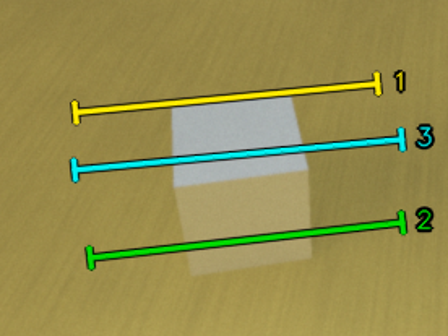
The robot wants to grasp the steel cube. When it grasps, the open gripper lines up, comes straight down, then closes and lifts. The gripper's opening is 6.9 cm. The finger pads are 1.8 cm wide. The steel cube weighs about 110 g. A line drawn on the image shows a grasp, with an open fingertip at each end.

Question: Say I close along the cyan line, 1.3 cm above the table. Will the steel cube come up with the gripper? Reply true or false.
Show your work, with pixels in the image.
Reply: Open fingertips: (74, 170) and (401, 139)
Way in: clear.
The fingers overlap it by 1.1 cm from their tips.
Width at the pads: 2.4 cm
Once gripped, the pads press on it head-on.
Weight: about 110 g
Center of mass: (241, 182), 0.7 cm horizontally from the middle of where it's gripped
The pads can hold that.
Answer: true
